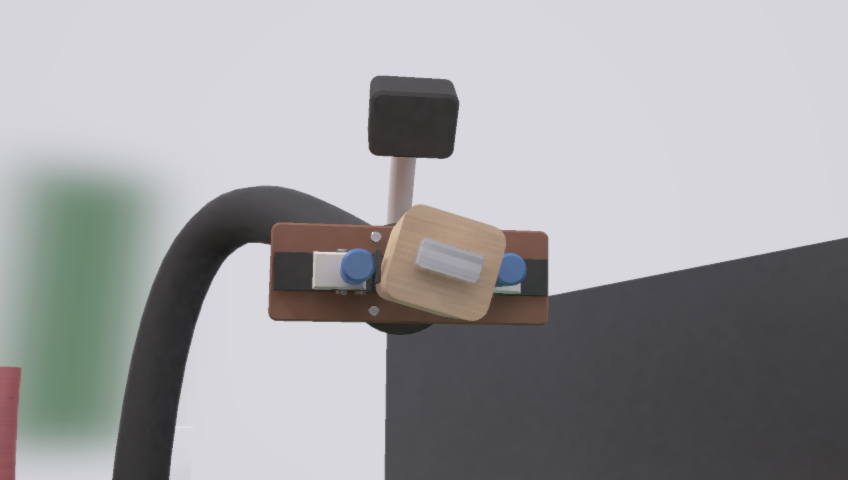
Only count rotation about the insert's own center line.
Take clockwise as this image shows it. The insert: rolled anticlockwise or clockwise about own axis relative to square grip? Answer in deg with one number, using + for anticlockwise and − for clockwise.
-15
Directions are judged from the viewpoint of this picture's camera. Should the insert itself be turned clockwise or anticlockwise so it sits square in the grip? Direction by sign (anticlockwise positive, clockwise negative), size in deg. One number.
15
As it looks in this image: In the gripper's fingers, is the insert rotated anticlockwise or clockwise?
clockwise
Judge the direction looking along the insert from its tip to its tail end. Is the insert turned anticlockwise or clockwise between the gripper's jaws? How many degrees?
clockwise, 15 deg
